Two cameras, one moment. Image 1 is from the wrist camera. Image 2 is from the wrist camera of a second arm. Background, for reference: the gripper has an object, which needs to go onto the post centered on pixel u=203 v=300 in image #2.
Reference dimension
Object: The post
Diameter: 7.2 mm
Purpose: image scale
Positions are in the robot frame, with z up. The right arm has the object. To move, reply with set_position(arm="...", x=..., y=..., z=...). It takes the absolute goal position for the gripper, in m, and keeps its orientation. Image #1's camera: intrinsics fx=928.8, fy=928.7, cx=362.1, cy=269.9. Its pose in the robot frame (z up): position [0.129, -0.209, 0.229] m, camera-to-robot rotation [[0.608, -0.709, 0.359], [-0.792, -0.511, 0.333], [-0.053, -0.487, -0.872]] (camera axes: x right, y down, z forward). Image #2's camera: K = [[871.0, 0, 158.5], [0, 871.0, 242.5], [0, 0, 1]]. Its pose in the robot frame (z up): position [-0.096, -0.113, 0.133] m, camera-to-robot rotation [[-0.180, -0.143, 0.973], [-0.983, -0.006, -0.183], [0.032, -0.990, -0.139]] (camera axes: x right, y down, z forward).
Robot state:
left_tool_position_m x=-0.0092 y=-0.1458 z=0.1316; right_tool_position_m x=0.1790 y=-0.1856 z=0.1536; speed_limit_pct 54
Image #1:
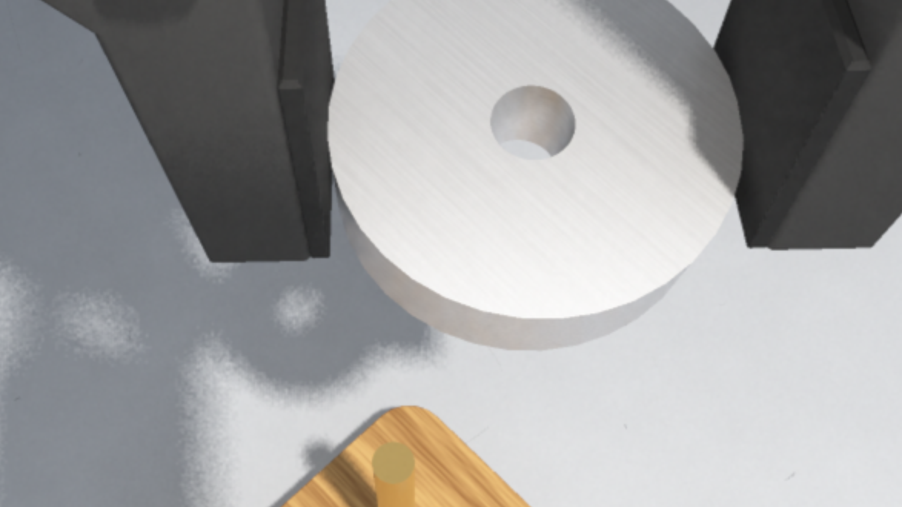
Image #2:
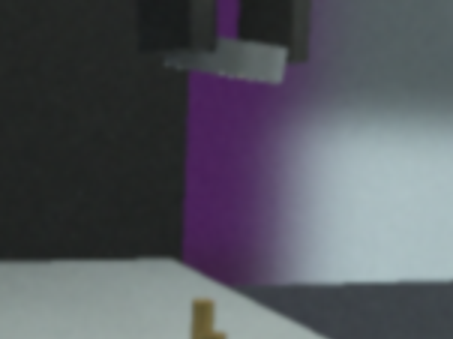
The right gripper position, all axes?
x=0.1790 y=-0.1856 z=0.1536
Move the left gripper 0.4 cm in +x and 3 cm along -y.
set_position(arm="left", x=-0.0052, y=-0.1758, z=0.1316)
